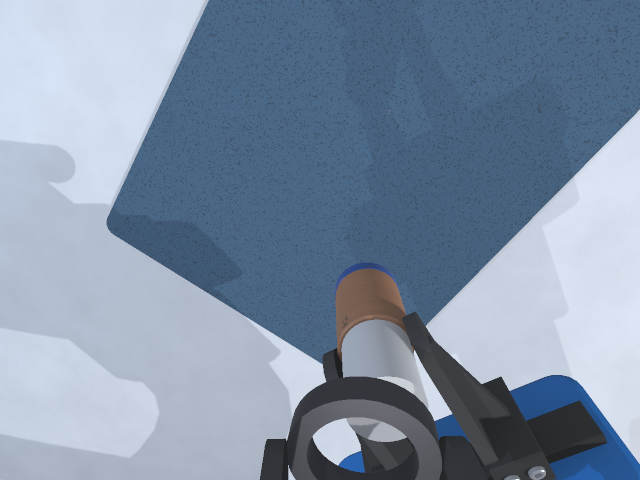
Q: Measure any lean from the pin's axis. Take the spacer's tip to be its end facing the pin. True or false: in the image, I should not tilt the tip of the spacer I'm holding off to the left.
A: False

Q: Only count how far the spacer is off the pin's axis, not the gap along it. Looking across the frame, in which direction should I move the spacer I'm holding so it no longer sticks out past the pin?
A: To the right.

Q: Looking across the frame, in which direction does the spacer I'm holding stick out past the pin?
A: To the left.
